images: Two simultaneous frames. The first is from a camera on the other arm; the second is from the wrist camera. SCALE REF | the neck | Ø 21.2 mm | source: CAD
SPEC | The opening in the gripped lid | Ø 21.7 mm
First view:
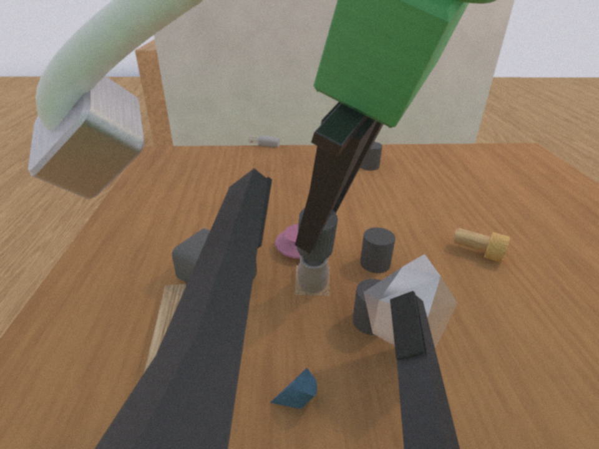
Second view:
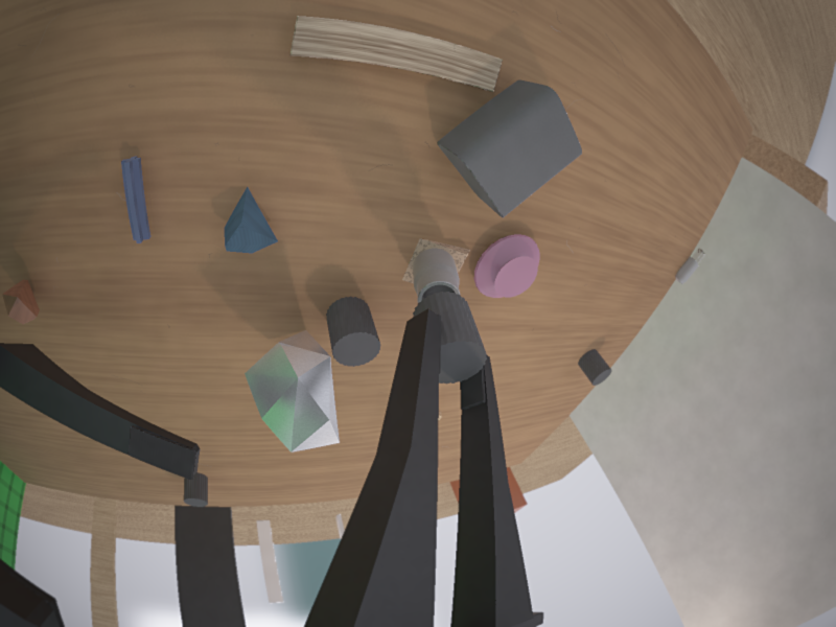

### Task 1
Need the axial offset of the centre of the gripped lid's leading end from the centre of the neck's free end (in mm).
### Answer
11.5 mm
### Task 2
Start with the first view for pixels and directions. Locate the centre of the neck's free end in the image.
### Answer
[314, 256]
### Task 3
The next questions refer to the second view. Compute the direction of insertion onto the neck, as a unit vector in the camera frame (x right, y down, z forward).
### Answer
[-0.03, -0.60, 0.80]
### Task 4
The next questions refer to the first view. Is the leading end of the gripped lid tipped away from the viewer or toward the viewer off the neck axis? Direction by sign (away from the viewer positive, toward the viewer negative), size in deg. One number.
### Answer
-7
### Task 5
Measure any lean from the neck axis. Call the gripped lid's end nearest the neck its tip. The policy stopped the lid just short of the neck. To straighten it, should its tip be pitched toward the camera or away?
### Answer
Its tip should be pitched away from the camera.
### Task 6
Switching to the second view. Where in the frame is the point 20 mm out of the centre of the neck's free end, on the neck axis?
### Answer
[443, 325]
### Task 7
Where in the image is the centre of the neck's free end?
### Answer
[439, 299]
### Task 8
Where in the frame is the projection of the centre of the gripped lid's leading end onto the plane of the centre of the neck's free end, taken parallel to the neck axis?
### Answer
[439, 300]
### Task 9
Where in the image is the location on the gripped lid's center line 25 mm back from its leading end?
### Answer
[452, 354]
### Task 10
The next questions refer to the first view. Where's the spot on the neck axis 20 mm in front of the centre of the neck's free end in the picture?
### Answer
[314, 240]
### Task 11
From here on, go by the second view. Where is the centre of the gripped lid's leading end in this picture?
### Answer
[441, 314]
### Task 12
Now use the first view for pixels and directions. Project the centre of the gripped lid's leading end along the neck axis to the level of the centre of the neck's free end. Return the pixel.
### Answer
[314, 256]
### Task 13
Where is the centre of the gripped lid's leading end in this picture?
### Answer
[314, 247]
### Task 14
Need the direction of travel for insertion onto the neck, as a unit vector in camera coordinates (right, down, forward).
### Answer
[0.00, 0.65, 0.76]
